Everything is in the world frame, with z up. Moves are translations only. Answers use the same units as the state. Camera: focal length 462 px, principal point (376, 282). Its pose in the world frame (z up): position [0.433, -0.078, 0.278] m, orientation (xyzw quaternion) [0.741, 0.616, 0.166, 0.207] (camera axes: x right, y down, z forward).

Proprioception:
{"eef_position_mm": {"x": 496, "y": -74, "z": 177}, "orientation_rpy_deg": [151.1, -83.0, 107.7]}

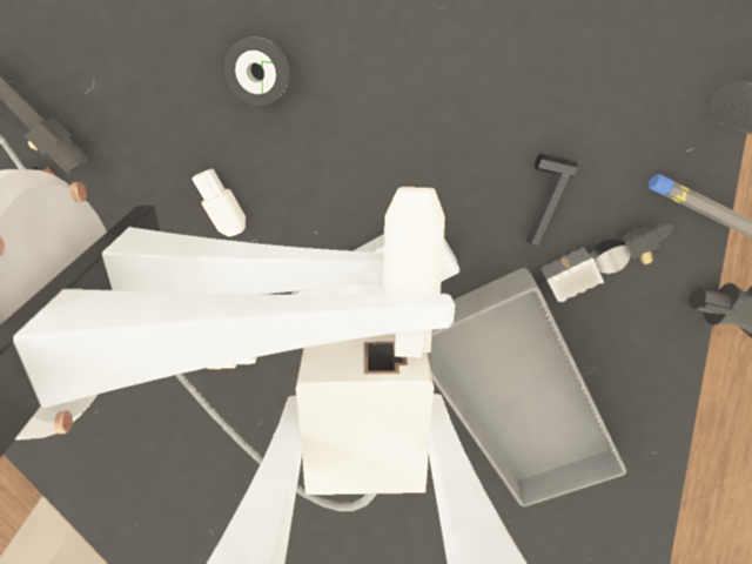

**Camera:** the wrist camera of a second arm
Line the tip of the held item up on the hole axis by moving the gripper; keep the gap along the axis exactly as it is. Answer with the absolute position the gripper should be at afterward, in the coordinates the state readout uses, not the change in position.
{"x": 494, "y": -81, "z": 179}

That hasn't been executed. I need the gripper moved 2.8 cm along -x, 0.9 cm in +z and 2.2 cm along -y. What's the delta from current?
{"x": -28, "y": -22, "z": 9}
